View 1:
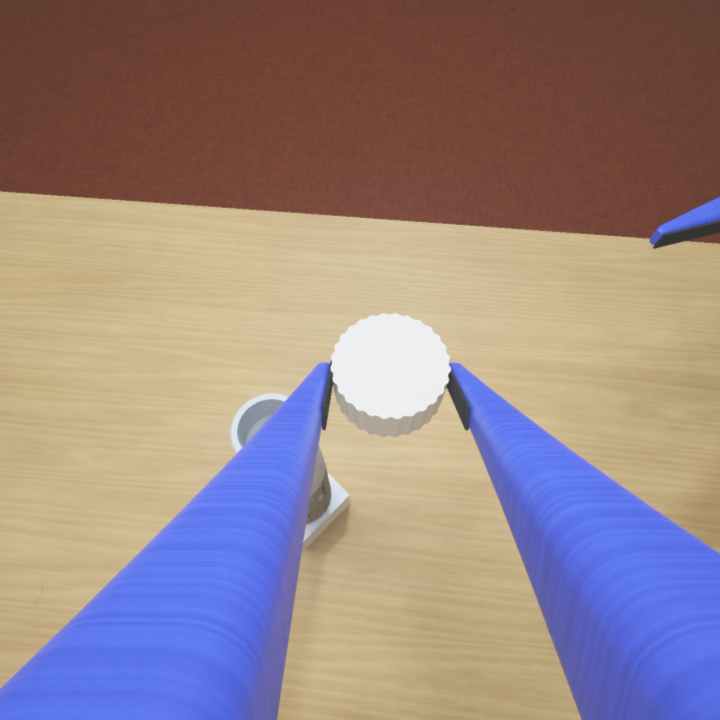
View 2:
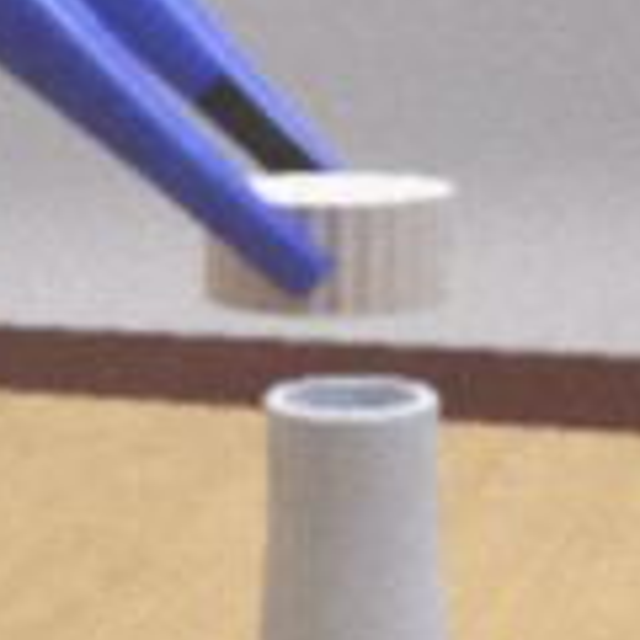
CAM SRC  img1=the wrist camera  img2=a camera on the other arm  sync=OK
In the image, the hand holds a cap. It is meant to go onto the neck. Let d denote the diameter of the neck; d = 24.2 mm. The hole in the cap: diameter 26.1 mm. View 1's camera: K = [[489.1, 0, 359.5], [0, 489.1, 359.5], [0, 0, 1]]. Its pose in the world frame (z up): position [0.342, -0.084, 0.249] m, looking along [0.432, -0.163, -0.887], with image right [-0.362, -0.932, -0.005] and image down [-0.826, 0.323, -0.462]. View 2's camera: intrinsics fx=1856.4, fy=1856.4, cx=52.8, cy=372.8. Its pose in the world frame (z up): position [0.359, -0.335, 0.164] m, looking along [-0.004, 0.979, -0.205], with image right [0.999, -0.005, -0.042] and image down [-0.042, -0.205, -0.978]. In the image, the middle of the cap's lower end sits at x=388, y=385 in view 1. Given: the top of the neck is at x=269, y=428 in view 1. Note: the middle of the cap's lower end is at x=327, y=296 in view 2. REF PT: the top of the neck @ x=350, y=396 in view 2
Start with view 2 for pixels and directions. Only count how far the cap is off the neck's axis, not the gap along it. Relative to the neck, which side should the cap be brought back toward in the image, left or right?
Right
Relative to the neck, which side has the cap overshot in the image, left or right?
Left
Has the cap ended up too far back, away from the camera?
No
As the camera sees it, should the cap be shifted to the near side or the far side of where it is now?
the far side
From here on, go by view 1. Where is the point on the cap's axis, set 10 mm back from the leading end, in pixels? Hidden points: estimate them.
x=389, y=368
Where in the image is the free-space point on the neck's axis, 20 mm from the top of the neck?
x=256, y=403
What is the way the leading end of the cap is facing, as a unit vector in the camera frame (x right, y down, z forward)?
[0.02, 0.48, 0.88]
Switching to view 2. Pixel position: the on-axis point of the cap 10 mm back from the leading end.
x=328, y=215
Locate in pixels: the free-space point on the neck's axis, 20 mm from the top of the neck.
x=348, y=257
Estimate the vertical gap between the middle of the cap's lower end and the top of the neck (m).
0.0207
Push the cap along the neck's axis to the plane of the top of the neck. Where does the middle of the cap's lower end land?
x=329, y=461
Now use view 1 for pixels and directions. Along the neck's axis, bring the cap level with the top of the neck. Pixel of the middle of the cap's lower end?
x=385, y=412
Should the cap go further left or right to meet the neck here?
left
